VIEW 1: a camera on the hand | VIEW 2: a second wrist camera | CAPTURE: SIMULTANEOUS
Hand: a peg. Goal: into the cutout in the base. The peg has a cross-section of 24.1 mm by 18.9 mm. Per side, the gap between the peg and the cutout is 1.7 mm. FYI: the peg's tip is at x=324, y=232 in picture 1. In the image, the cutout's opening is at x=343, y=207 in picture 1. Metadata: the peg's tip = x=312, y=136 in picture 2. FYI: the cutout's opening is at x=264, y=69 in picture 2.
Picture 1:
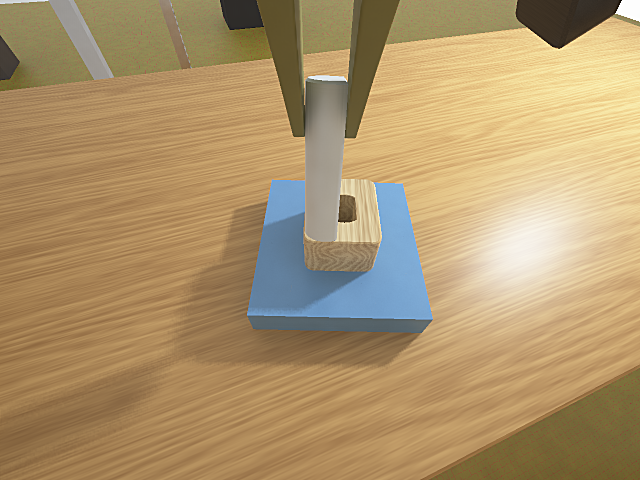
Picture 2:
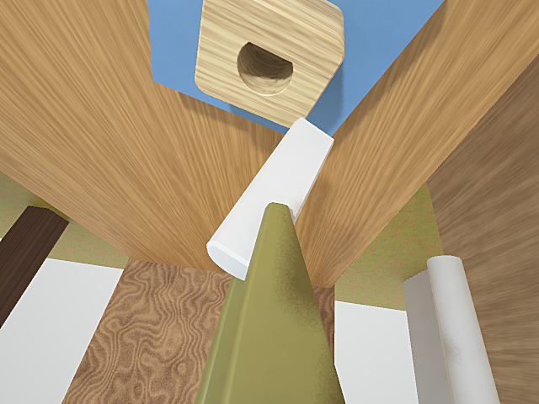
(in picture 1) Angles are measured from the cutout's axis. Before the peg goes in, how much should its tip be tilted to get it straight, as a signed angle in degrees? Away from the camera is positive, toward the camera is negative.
+18°
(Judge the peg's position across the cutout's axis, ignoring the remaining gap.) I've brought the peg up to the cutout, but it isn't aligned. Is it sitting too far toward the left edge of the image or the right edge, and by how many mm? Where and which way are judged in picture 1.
The left edge, 11 mm
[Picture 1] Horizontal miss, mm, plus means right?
-11 mm
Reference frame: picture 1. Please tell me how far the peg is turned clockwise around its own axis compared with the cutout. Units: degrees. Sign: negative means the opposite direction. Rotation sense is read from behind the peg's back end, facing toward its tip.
0
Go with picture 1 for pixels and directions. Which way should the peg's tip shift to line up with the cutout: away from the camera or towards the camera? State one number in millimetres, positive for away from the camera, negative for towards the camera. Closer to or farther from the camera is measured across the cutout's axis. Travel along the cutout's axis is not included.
36
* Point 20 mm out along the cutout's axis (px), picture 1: x=346, y=187
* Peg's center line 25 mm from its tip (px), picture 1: x=326, y=194
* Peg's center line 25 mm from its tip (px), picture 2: x=295, y=164
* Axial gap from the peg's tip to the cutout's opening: 15 mm
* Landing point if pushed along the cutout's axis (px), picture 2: x=313, y=118
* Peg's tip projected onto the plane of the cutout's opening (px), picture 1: x=324, y=246
